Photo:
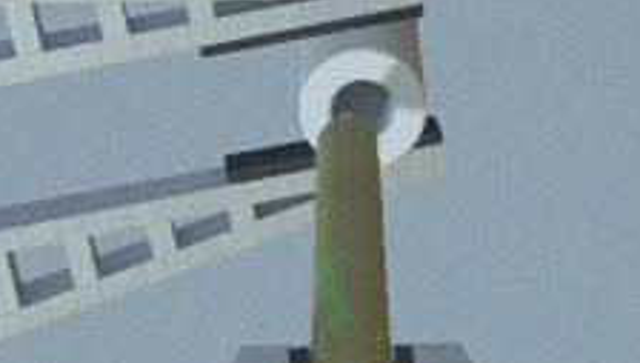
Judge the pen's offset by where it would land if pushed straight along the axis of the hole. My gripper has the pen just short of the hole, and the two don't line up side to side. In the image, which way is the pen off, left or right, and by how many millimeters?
Left, 2.0 mm
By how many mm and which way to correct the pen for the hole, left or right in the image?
2.0 mm right
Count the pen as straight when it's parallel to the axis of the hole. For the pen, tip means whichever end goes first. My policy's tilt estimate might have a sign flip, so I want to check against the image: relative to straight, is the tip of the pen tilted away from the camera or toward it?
The tip is tilted away from the camera.
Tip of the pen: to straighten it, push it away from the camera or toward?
Toward
